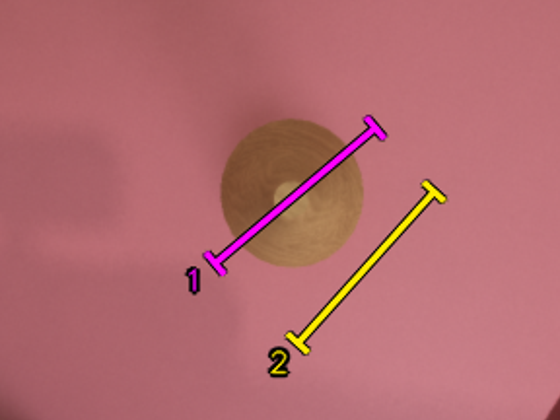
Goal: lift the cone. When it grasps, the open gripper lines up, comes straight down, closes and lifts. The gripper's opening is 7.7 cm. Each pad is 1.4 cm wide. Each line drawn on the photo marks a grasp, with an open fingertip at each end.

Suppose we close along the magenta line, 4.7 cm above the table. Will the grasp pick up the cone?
Yes.
